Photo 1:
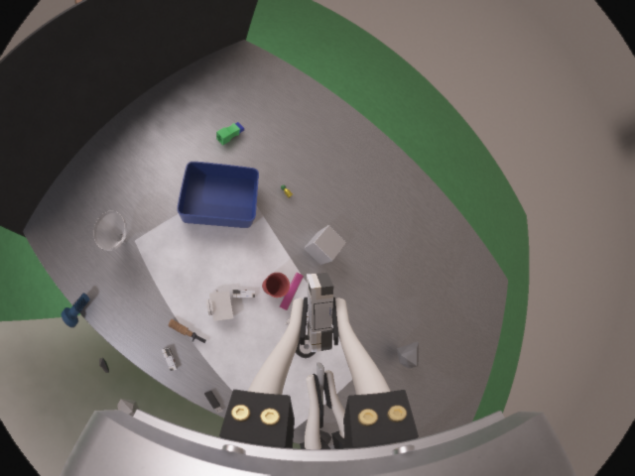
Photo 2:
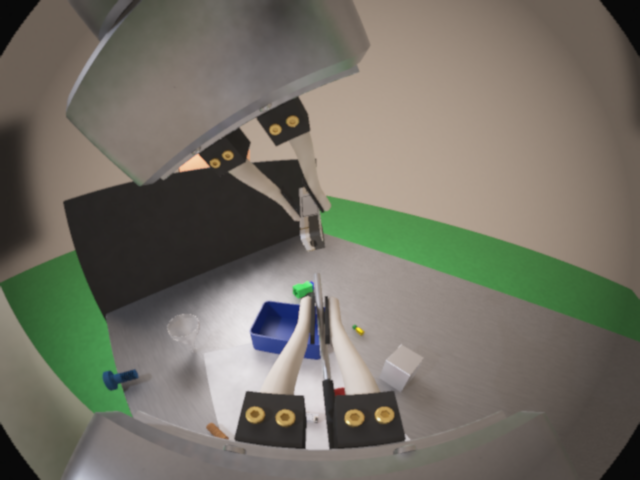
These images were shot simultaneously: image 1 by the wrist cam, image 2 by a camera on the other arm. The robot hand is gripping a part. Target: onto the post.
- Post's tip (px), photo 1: (320, 365)
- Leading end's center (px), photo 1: (319, 341)
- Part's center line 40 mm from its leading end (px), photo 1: (319, 281)
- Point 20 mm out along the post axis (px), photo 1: (320, 344)
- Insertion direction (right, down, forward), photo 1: [0.00, 0.94, 0.35]
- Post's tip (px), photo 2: (316, 275)
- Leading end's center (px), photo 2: (313, 243)
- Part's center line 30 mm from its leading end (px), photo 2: (310, 205)
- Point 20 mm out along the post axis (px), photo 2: (313, 242)
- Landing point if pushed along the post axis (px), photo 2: (316, 276)
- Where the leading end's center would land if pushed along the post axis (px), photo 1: (319, 363)
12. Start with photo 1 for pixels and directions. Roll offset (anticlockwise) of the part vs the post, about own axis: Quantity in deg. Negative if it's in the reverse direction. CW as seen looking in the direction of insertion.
-15
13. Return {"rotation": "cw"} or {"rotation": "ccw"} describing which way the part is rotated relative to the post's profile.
{"rotation": "cw"}
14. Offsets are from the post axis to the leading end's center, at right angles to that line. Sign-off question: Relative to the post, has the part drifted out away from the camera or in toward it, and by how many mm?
Out away from the camera, 1.3 mm
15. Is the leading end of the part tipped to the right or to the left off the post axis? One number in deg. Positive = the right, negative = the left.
0
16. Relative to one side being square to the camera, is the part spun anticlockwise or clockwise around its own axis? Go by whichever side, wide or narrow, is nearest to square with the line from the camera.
Anticlockwise
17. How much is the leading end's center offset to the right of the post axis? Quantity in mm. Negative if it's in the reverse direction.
-0.6
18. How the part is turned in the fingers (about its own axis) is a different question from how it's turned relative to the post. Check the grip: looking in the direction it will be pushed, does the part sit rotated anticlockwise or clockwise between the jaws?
It sits rotated anticlockwise between the jaws.
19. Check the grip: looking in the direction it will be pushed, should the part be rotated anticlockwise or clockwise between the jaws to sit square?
It should be rotated clockwise between the jaws.
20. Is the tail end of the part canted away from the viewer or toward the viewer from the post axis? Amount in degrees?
0 deg
